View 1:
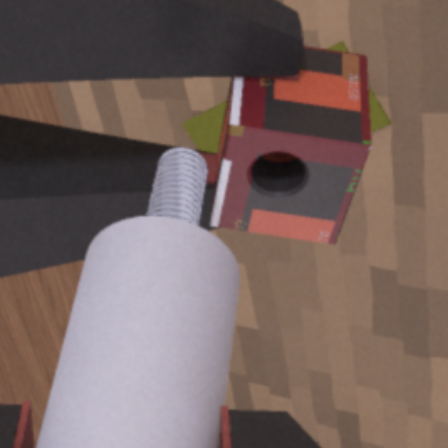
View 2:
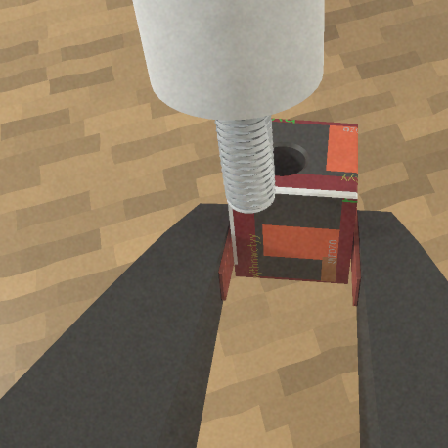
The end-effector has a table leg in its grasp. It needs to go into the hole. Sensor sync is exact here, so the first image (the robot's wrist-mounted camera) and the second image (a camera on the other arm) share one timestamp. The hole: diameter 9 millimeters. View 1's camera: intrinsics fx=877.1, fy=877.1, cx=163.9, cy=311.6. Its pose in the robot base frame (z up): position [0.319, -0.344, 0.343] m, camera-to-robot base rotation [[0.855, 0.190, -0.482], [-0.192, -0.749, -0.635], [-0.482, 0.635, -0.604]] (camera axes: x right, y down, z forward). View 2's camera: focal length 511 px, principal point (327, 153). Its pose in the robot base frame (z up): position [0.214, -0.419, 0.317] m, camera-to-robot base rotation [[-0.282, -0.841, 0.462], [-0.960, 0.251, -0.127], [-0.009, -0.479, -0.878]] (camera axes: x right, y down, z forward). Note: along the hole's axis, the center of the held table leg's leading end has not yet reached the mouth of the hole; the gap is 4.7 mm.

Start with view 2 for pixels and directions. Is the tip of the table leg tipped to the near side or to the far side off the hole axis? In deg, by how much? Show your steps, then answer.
Tip at (251, 196)
20 mm back along its center line: (240, 91)
If it were straight, that would be at (244, 88)
The difference has a component of 2.0 px to the near side
At about 3.94 px/mm, that's 2.0 / 3.94 = 0.5 mm
Its back end leans asin(0.5 / 20) = 1° that way, so its tip points to the far side
So: far side, 1°

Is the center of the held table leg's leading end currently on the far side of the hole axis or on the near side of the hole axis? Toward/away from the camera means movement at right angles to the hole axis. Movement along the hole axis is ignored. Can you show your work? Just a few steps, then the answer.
View 2: tip at (251, 196), hole at (282, 158)
View 1: tip at (183, 166), hole at (277, 175)
Let g be the gap along the axis, d the offset away from view 2's camera, and s the offset to the right in view 2
s ≈ -5.6 mm
In view 2 it looks -6.0 mm out along the axis: 0.77 g + 0.63 d + 0.02 s = -6.0
In view 1 it looks -15.0 mm across the axis (right is positive): 1.0 d = -15.0
Solving: g = 4.6 mm, d = -15.0 mm
So: near side

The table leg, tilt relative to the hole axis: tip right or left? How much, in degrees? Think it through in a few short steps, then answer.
Tip at (251, 196)
20 mm back along its center line: (240, 91)
If it were straight, that would be at (244, 88)
The difference has a component of 3.3 px left
At about 7.5 px/mm, that's 3.3 / 7.5 = 0.4 mm
Its back end leans asin(0.4 / 20) = 1° that way, so its tip points right
So: right, 1°
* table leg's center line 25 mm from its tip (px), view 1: (160, 281)
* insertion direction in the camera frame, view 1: [0.11, -0.77, 0.62]
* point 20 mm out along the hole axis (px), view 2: (281, 64)
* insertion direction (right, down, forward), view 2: [-0.05, 0.78, 0.63]
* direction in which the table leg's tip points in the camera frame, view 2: [-0.03, 0.76, 0.65]
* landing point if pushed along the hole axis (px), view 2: (252, 217)
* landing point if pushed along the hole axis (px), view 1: (186, 146)

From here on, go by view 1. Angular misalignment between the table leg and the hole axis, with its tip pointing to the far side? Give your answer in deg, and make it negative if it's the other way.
1

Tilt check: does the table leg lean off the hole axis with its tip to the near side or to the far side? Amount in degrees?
far side, 1°
